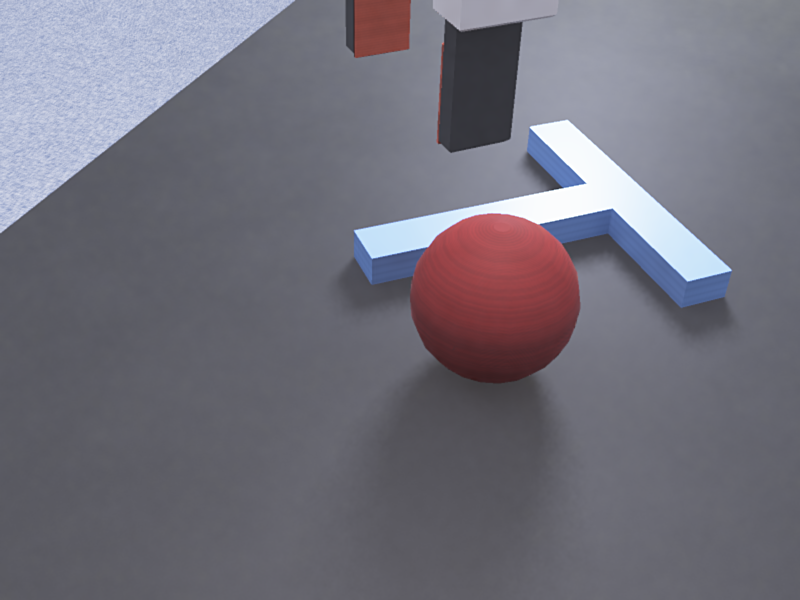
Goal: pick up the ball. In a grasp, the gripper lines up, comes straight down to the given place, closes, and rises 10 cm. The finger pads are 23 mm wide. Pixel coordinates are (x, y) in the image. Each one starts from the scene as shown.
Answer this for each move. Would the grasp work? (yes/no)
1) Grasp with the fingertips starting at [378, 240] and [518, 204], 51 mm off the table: no
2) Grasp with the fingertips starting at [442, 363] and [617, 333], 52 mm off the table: no
